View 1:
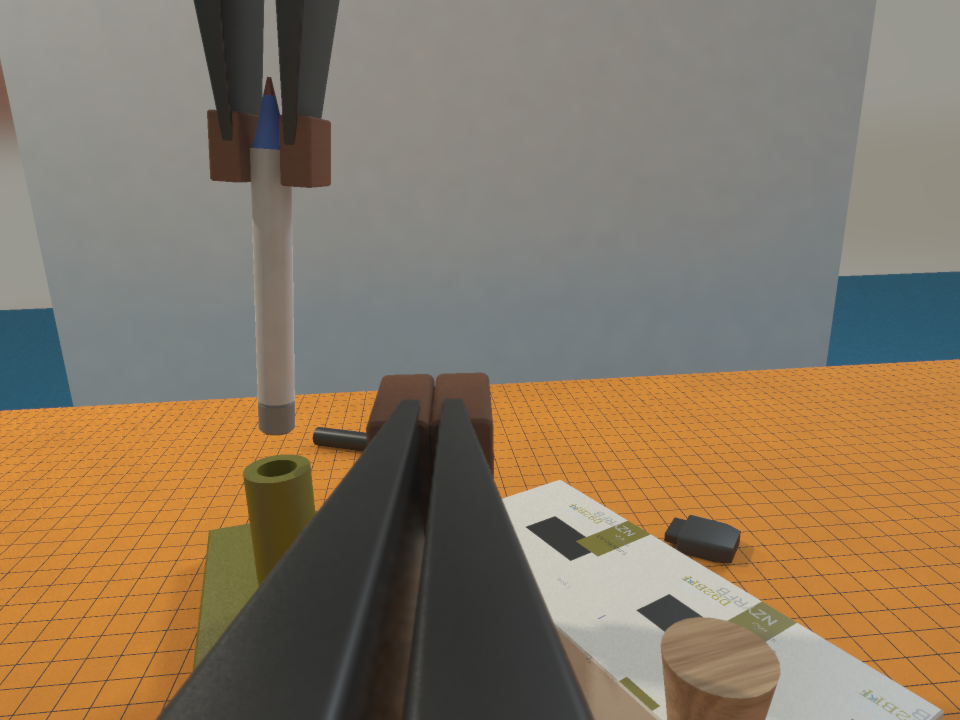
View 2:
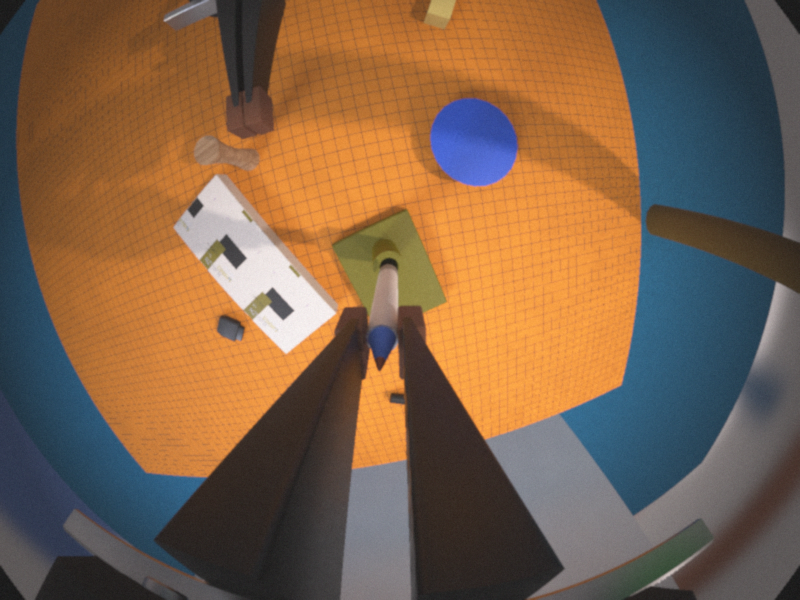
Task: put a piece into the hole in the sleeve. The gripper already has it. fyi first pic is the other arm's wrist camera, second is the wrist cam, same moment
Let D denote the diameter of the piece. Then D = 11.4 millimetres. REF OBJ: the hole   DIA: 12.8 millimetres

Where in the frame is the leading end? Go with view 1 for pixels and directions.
[277, 429]
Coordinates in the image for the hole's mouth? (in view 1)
[277, 468]
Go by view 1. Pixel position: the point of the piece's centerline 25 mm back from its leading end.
[275, 356]
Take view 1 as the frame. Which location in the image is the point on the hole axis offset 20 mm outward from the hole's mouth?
[270, 411]
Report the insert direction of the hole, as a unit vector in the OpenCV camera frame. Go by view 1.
[0.02, 0.96, 0.28]
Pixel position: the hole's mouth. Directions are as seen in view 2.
[389, 267]
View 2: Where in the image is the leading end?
[388, 273]
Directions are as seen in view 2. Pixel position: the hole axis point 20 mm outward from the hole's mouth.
[391, 275]
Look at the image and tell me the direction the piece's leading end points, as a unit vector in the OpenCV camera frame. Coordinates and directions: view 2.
[-0.01, -0.35, 0.94]
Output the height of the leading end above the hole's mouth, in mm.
14
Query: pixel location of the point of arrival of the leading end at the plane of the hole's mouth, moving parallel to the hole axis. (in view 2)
[387, 267]
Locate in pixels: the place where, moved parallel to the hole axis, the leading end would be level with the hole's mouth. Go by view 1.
[281, 467]
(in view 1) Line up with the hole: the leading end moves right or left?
Left
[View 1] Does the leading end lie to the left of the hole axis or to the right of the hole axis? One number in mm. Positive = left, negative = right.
-1
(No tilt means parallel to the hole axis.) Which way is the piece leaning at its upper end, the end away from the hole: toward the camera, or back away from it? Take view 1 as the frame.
Toward the camera
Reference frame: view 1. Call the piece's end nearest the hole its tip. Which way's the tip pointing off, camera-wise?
Away from the camera.
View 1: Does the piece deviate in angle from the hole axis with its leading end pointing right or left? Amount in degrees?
5 degrees left
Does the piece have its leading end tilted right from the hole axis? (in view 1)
No
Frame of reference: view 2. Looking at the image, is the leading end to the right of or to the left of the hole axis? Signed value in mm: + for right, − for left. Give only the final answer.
-1
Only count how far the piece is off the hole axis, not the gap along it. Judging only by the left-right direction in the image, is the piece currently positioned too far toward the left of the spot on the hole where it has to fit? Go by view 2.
Yes
